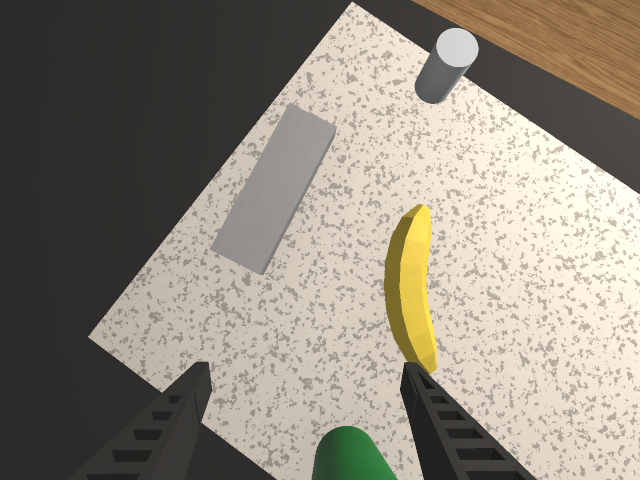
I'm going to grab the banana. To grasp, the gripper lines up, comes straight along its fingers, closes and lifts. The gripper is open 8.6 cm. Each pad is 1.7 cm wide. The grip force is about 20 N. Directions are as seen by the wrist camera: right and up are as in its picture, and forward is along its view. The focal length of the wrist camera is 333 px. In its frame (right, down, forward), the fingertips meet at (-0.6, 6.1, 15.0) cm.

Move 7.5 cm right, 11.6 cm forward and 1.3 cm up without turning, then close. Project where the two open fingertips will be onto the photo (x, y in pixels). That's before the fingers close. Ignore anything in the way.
(352, 300) and (459, 301)

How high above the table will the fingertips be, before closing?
1.6 cm

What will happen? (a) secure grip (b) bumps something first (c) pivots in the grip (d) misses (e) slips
a

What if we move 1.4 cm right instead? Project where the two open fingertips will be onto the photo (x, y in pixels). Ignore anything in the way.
(241, 376) and (431, 376)

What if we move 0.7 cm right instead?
(226, 375) and (417, 376)

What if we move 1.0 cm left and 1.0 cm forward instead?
(195, 367) and (375, 367)

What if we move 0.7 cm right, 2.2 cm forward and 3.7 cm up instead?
(237, 286) and (404, 288)
